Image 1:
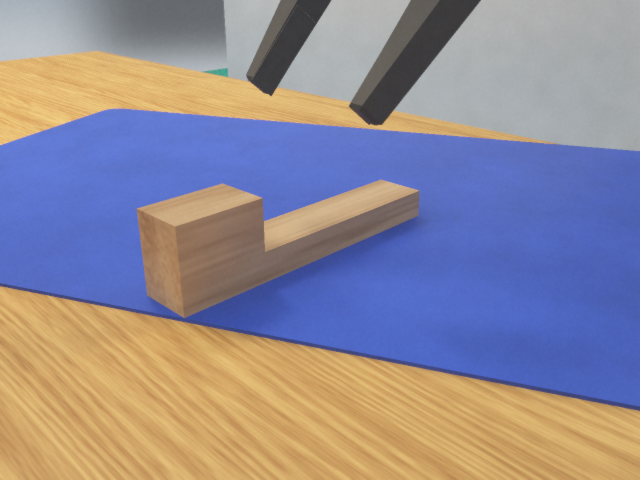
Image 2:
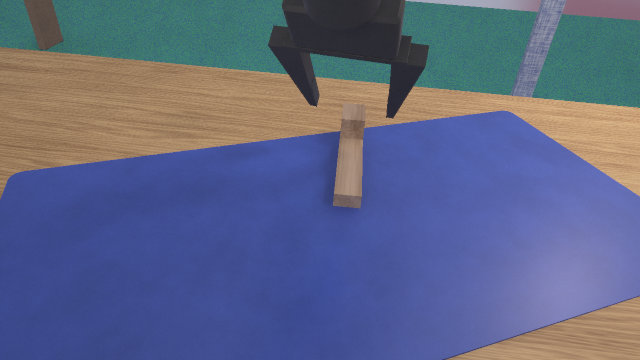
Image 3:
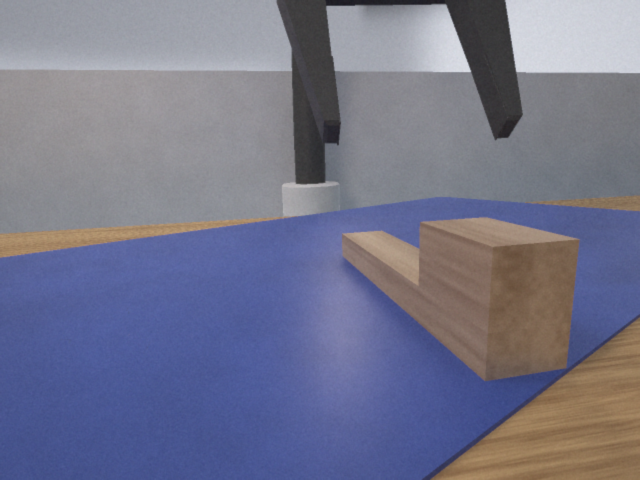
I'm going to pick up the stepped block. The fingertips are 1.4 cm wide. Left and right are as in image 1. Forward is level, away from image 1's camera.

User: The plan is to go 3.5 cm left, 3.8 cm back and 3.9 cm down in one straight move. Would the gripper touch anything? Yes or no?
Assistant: No
